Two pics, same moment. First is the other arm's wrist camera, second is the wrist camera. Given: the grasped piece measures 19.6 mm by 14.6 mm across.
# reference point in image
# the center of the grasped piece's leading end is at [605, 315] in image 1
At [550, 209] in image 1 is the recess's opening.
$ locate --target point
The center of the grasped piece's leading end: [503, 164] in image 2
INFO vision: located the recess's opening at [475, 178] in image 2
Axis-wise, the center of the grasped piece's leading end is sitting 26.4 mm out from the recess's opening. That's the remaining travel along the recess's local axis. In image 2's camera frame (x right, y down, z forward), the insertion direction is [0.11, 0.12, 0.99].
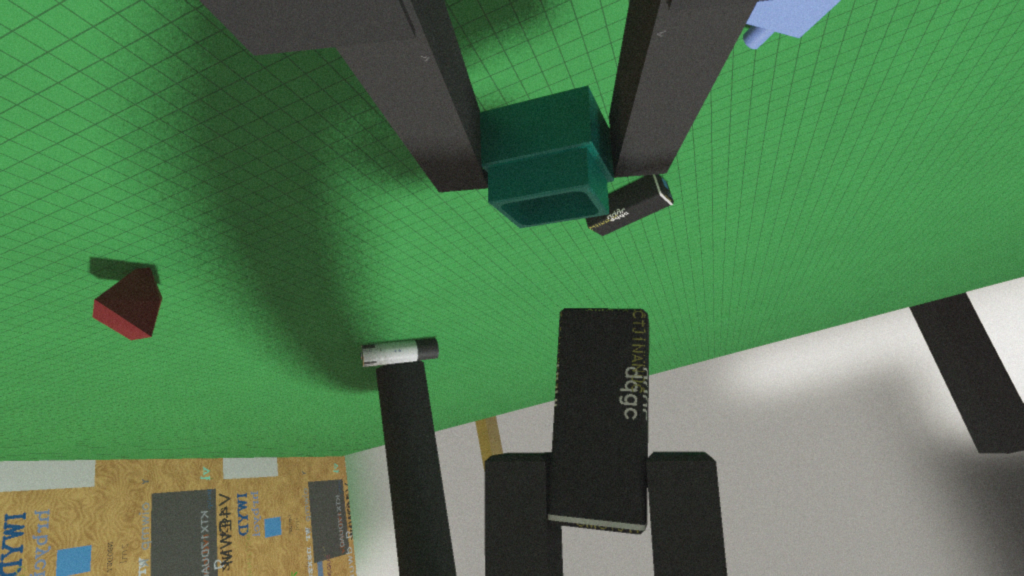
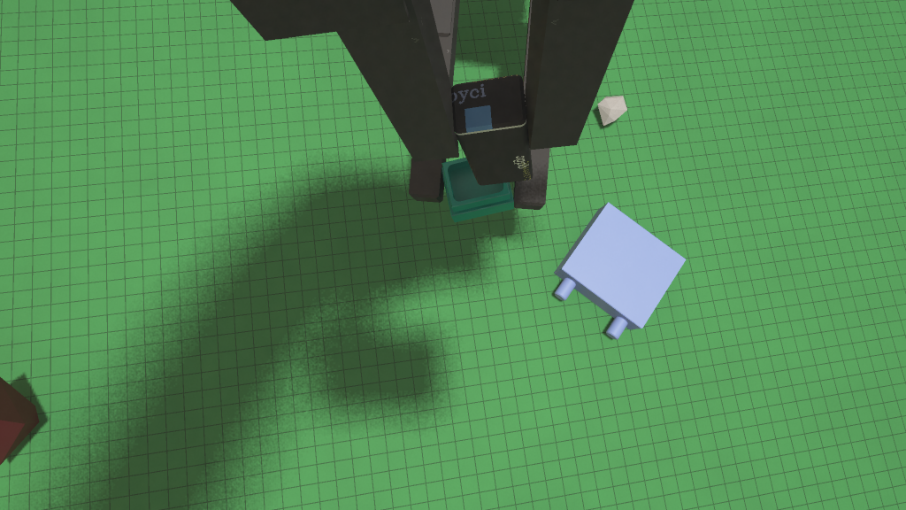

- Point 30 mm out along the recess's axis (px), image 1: [554, 331]
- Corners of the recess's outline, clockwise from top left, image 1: [497, 205], [583, 189], [601, 213], [522, 226]
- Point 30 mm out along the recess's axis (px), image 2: [469, 154]
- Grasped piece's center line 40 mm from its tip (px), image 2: [490, 112]
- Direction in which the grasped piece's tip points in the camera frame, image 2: [0.19, 0.18, 0.96]
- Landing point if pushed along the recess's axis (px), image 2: [504, 183]
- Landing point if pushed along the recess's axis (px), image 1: [599, 209]

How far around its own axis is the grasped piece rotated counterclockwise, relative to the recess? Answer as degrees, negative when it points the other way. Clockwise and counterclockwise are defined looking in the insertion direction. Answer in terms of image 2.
-8

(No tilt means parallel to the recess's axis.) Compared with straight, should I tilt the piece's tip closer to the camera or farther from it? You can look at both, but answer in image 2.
Farther from the camera.

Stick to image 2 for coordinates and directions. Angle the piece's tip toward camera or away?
away

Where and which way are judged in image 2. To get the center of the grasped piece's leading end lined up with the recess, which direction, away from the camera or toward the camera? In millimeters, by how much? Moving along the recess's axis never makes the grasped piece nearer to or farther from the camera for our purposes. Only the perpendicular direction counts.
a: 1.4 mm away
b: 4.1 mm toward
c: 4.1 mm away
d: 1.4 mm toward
c

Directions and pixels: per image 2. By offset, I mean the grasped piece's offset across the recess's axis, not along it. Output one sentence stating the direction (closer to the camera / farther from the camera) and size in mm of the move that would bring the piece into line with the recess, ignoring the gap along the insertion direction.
Move it 4.1 mm farther from the camera.

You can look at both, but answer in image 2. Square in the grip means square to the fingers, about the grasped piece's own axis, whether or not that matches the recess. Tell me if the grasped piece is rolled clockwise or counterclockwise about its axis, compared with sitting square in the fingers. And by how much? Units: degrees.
0 degrees

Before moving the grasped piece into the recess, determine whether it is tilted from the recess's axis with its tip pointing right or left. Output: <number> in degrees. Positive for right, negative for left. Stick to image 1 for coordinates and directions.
5

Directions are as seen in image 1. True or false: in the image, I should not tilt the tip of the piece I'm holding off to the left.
False
